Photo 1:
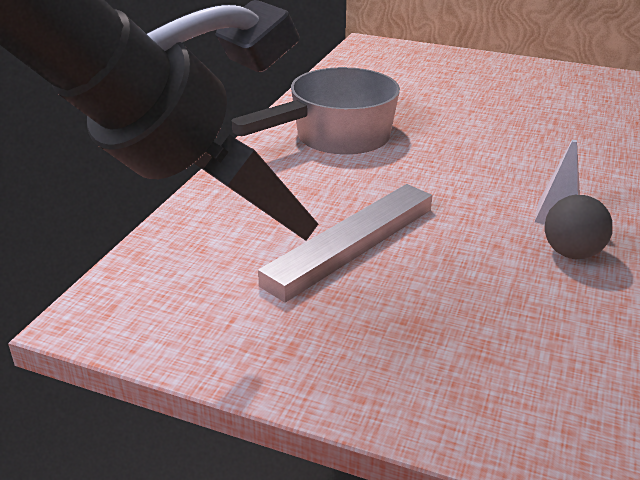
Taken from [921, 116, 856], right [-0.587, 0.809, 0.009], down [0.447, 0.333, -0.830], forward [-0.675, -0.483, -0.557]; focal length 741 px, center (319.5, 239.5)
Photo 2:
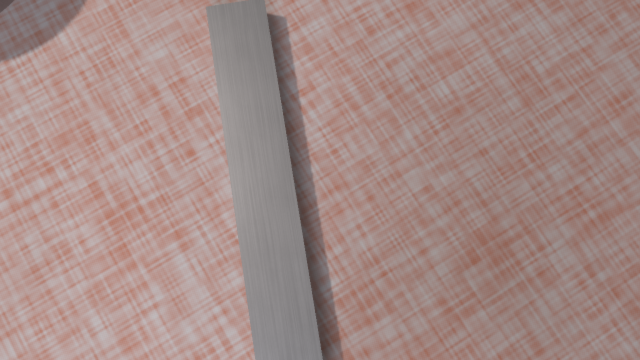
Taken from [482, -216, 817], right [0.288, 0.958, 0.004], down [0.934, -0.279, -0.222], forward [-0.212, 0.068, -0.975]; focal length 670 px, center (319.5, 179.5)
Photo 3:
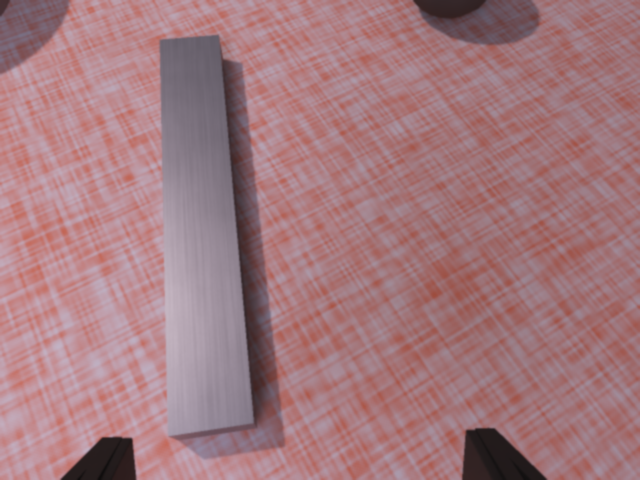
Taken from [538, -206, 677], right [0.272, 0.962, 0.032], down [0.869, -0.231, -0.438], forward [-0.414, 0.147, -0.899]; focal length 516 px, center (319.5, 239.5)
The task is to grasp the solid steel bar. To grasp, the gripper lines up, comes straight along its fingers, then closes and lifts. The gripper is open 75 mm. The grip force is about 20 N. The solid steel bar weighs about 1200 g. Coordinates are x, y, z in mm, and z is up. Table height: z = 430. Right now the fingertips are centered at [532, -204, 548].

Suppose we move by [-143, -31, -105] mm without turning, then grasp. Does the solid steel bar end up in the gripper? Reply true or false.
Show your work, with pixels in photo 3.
Open fingertips: [98, 202] and [245, 201]
Their height above the table: 13 mm
Way in: clear.
The fingers overlap it by 15 mm from their tips.
Width at the pads: 35 mm
Once gripped, the pads press on it head-on.
Weight: about 1200 g
Center of mass: [201, 206]
The pads can hold that.
Answer: true

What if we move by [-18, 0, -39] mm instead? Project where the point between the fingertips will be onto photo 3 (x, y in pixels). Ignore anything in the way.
[286, 409]

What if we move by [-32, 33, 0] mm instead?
[391, 298]
